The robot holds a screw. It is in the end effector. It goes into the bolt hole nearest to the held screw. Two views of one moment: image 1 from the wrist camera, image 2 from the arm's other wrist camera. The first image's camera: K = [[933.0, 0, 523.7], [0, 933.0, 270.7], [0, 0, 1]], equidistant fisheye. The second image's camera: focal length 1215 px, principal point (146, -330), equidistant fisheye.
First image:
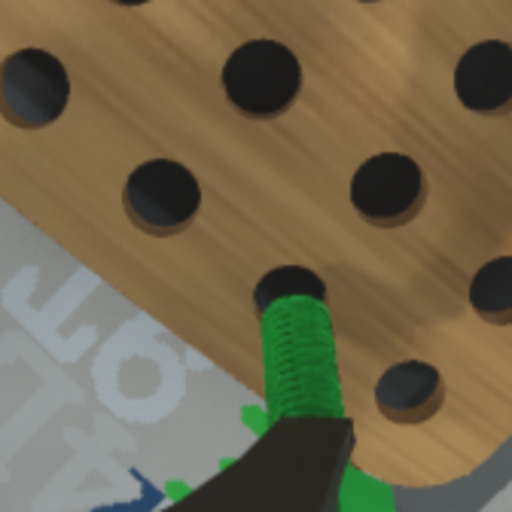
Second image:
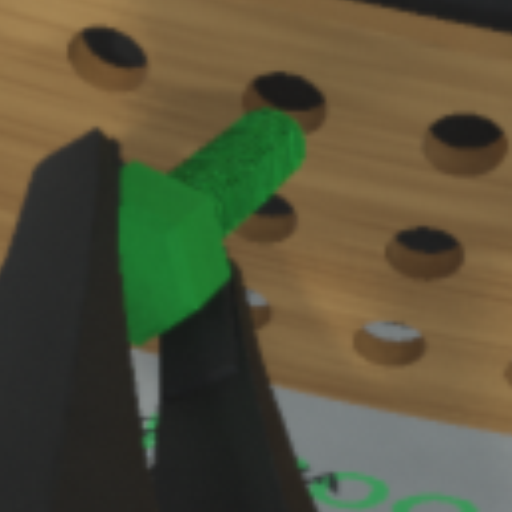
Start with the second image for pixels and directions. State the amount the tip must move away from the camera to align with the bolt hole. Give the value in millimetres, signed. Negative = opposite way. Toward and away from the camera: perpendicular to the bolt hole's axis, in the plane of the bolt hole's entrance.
-0.3

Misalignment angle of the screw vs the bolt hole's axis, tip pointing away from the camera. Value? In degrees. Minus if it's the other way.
16
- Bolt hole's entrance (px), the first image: (290, 301)
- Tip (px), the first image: (295, 319)
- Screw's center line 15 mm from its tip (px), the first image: (304, 402)
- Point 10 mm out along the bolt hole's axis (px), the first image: (294, 327)
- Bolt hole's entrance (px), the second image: (284, 105)
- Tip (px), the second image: (270, 143)
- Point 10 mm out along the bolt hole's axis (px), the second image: (268, 156)
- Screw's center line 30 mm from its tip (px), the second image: (157, 237)
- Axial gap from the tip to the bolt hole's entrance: 7.3 mm
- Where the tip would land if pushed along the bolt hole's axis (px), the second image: (282, 106)
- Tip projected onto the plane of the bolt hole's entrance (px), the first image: (293, 301)
